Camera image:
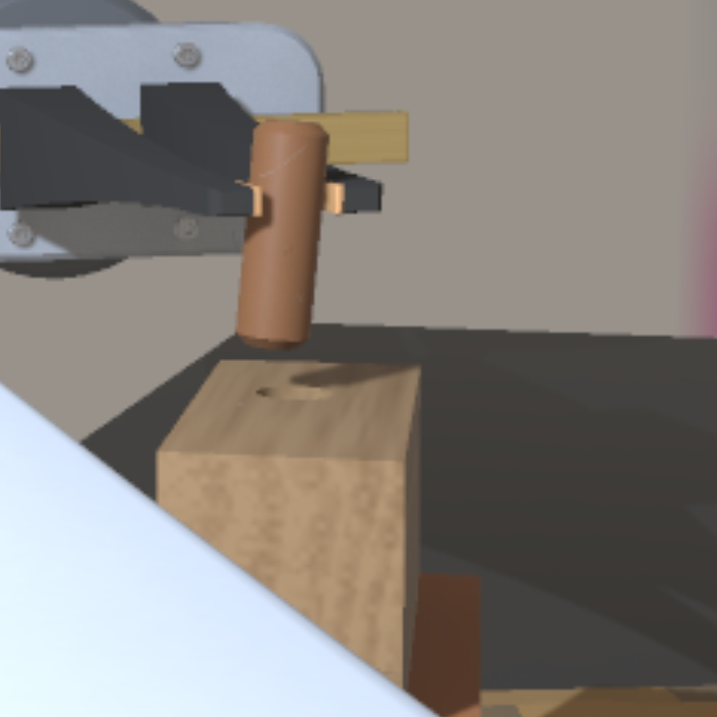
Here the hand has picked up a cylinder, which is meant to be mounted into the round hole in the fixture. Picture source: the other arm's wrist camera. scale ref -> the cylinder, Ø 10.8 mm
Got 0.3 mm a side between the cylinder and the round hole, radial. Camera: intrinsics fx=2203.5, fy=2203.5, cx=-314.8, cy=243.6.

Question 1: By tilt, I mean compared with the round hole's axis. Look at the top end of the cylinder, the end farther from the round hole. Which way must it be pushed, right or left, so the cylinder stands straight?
Left
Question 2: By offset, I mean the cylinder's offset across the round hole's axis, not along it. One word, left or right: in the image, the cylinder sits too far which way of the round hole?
left
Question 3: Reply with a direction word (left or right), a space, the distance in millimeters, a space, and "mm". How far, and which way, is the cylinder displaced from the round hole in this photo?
left 3.4 mm
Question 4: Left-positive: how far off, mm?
3.4 mm
